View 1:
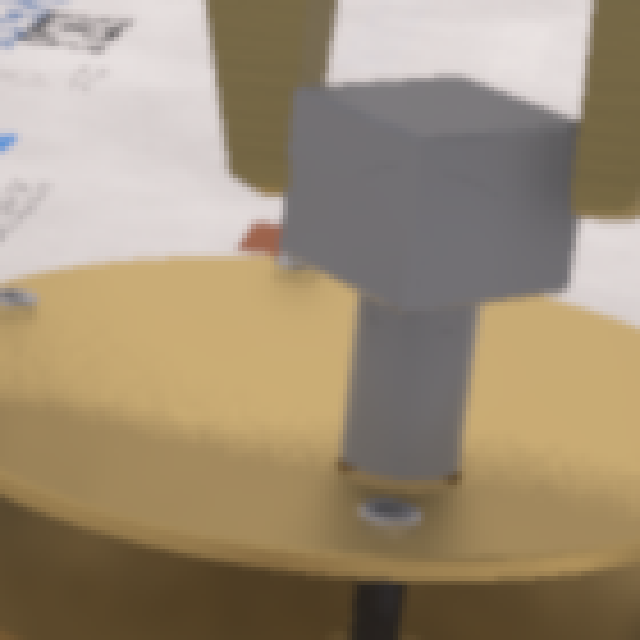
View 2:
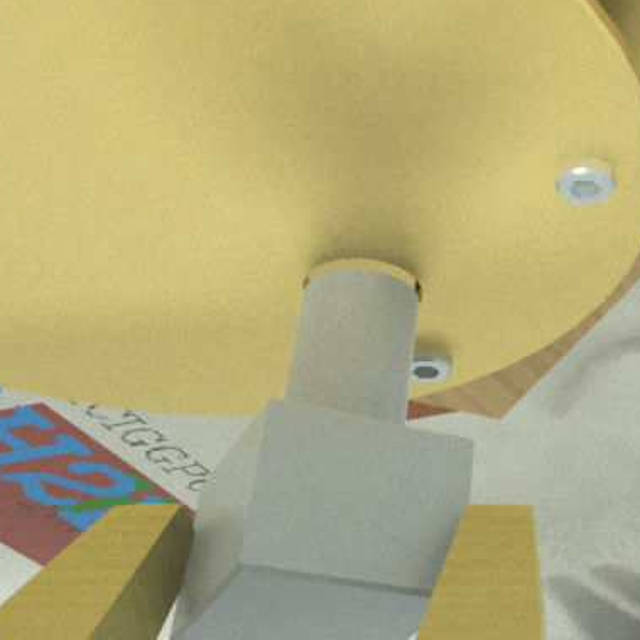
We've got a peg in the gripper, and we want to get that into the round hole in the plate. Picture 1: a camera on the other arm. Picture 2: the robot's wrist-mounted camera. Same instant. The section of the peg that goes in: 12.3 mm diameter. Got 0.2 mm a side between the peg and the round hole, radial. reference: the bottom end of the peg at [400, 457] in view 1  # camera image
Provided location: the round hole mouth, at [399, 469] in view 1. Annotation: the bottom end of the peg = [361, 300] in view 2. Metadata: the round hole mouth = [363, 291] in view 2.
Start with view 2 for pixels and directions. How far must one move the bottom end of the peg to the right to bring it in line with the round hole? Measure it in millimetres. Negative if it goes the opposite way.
0
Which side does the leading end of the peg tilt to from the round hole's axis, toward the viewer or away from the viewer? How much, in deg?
0 degrees
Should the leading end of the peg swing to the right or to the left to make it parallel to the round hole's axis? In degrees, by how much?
0 degrees
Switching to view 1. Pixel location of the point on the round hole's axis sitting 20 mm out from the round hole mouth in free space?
[421, 277]
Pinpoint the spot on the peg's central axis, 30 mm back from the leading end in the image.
[435, 163]
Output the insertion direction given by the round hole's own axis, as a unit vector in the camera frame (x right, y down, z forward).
[-0.08, 0.89, 0.45]
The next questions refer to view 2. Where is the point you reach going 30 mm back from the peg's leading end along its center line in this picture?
[322, 564]
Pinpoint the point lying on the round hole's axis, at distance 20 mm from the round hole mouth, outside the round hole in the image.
[338, 456]
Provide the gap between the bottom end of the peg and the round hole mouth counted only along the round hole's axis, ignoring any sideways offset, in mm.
1 mm
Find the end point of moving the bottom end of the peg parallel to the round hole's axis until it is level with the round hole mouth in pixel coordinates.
[362, 291]
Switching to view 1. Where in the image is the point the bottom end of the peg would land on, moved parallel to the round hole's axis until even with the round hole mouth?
[398, 469]
